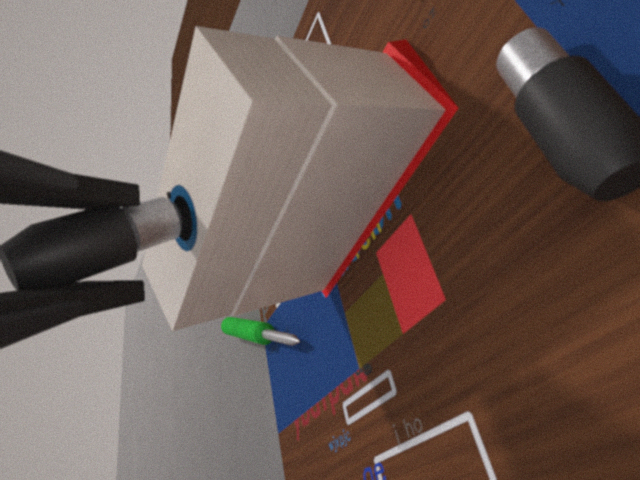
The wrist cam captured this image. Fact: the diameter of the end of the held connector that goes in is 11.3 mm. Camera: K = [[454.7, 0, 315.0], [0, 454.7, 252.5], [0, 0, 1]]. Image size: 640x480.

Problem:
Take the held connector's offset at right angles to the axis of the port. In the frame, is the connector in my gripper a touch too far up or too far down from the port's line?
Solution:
up
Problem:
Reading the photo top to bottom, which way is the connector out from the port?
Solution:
Toward the top
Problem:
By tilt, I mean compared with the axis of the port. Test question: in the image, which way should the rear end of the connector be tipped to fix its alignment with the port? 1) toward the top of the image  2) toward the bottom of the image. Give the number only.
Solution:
1
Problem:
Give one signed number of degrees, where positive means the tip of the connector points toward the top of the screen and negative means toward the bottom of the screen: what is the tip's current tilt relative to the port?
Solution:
9.9
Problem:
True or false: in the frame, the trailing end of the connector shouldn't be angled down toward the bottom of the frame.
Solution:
True
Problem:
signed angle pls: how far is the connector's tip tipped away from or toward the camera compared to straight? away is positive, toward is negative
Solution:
+3.6°
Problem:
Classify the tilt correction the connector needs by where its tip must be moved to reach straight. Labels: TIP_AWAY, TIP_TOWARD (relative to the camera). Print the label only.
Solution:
TIP_TOWARD
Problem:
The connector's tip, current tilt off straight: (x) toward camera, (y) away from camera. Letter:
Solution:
y
